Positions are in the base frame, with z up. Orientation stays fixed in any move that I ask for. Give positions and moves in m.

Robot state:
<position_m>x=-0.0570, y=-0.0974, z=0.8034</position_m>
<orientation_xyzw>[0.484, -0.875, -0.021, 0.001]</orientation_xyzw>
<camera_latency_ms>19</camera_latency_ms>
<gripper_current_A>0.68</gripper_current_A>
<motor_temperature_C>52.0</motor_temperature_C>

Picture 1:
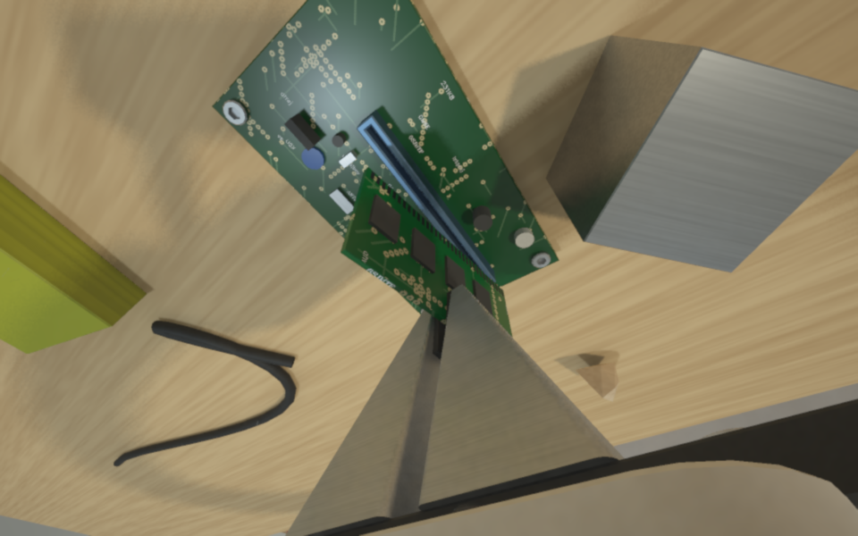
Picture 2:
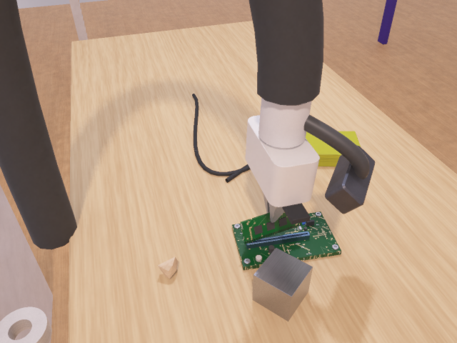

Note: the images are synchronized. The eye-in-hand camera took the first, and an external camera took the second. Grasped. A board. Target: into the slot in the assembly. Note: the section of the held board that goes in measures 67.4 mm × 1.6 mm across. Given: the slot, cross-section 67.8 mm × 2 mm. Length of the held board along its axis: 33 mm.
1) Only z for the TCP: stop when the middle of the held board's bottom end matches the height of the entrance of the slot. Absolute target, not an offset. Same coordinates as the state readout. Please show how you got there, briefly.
Now at x=-0.0570, y=-0.0974, z=0.8034
Move by x=0.0000, y=0.0000, z=-0.0065
x: -0.0570 + 0.0000 = -0.0570
y: -0.0974 + 0.0000 = -0.0974
z: 0.8034 - 0.0065 = 0.7969
So: x=-0.0570, y=-0.0974, z=0.7969
